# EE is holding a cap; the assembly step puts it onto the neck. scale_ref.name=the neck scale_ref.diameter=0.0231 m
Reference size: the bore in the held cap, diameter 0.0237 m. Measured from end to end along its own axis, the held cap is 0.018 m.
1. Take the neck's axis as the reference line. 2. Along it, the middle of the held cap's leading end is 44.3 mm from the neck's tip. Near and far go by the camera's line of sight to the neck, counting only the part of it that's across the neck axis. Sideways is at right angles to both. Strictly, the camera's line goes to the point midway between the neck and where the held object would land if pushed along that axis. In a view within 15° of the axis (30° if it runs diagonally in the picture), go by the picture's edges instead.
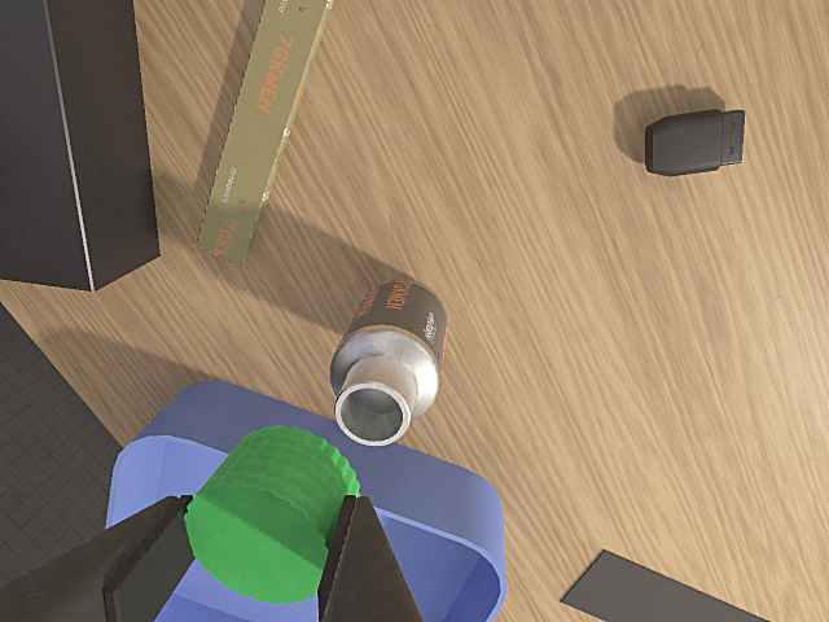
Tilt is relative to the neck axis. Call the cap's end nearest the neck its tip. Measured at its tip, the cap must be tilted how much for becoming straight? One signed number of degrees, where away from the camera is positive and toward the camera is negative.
+2.2°

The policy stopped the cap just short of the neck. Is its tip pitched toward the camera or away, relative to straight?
Its tip is pitched toward the camera.

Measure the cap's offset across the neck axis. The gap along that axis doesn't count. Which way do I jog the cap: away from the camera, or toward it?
away

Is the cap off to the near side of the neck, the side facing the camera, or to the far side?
near

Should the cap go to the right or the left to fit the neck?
It should go to the right.

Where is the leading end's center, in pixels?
(294, 482)

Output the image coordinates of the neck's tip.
(371, 415)

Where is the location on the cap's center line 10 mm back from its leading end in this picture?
(274, 517)

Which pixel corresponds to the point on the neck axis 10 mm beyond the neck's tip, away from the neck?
(364, 435)

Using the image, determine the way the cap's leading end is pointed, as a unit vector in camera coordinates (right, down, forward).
[0.21, -0.39, 0.90]

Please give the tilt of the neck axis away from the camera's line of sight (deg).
36.2

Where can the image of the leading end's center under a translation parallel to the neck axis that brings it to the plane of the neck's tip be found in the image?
(344, 377)

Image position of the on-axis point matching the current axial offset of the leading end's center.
(333, 529)
